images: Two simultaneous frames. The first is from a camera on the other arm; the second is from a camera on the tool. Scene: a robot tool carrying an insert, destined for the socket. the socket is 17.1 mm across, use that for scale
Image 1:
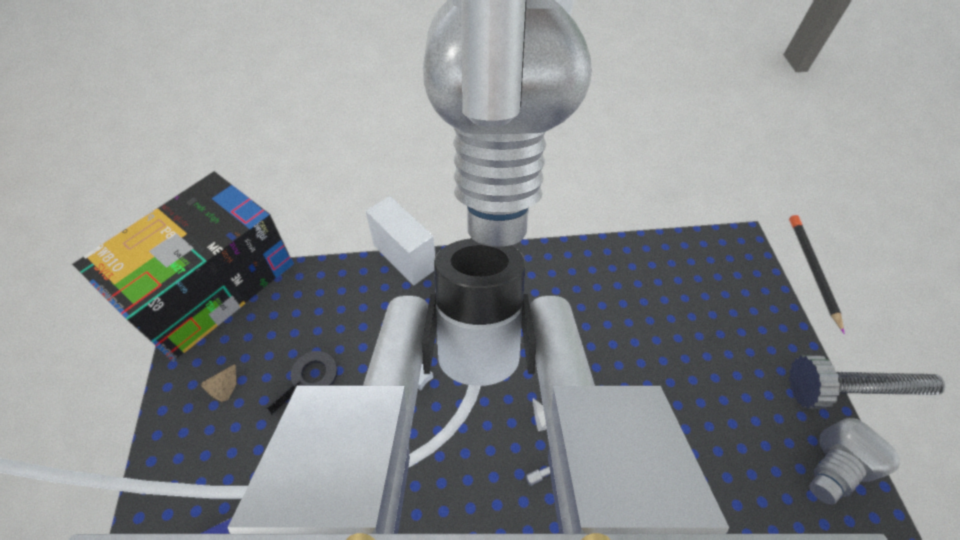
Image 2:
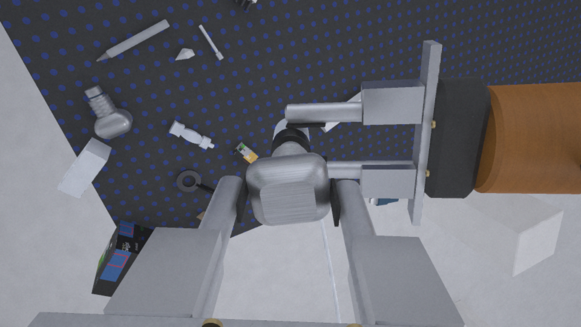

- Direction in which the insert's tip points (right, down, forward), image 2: [0.02, -0.44, 0.90]
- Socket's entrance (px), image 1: (479, 260)
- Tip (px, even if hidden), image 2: (290, 153)
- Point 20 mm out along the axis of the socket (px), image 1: (480, 198)
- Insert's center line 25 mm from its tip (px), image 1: (499, 146)
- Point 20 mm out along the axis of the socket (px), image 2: (290, 166)

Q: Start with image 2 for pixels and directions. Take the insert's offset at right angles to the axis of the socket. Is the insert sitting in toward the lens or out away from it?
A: in

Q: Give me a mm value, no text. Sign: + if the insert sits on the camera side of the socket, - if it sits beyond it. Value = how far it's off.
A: 4.8
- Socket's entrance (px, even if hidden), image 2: (290, 153)
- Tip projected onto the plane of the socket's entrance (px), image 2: (290, 147)
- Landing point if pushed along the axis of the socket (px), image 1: (496, 261)
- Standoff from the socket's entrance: 9.9 mm
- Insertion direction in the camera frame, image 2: [0.02, -0.44, 0.90]
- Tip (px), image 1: (496, 231)

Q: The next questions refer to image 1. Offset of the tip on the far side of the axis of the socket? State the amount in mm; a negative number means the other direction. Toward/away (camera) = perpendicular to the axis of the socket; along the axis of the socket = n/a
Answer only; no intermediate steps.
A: -0.5
